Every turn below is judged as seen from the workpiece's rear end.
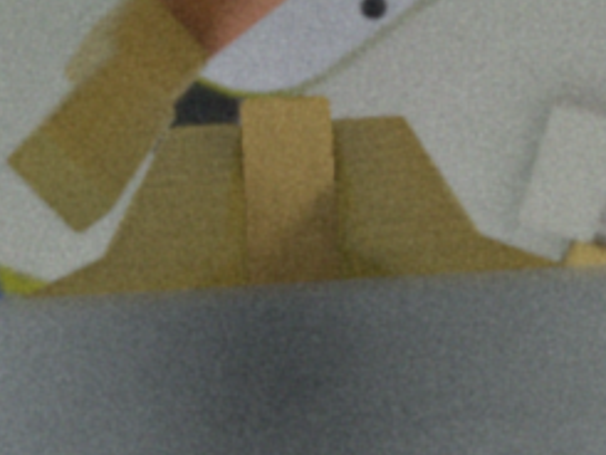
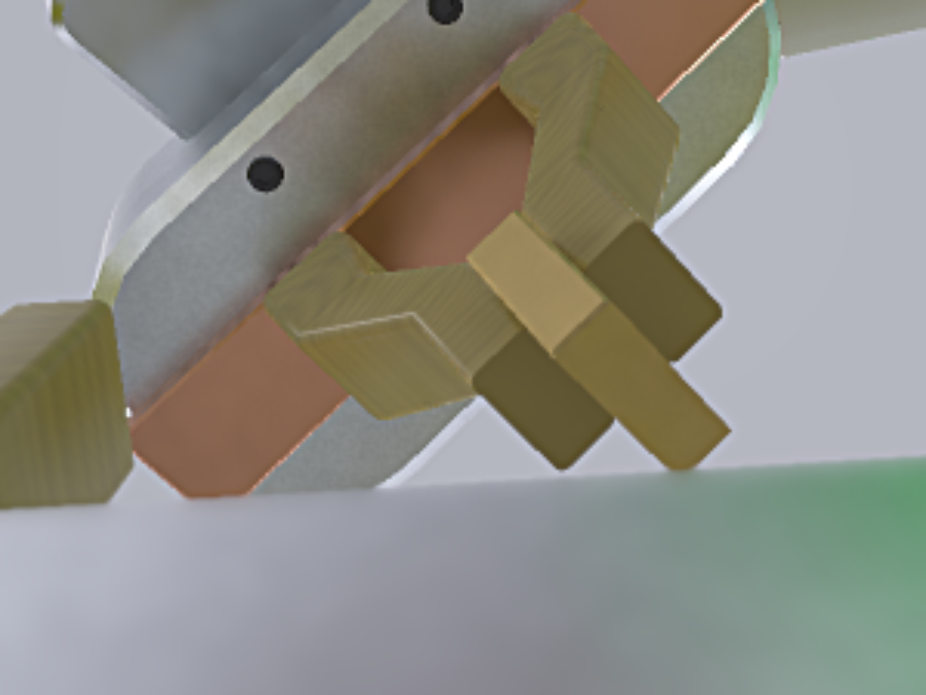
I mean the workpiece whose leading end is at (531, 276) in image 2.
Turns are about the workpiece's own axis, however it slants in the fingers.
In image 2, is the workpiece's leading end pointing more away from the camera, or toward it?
toward
